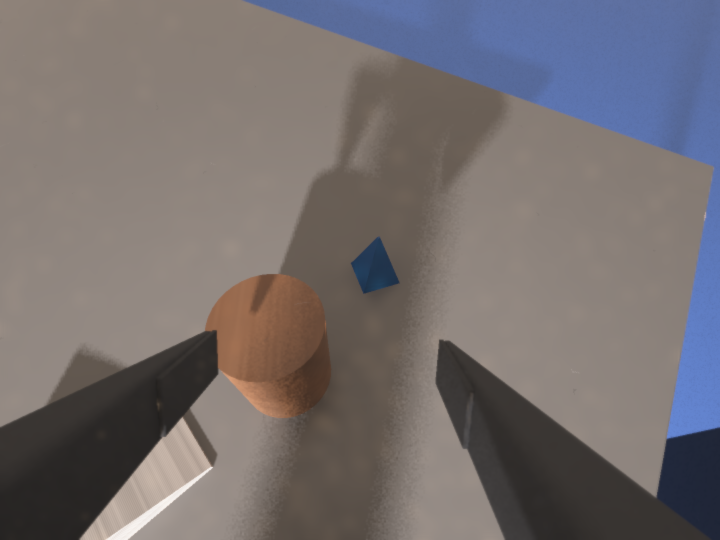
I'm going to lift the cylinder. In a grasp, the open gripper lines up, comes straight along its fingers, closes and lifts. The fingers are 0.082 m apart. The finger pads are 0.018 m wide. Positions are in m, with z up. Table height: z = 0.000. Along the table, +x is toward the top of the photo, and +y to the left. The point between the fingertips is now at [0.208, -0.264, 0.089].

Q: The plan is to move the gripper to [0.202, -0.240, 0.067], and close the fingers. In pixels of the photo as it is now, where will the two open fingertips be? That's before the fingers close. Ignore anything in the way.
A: [173, 385] and [369, 393]

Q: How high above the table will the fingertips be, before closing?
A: 0.067 m

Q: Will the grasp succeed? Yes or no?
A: No
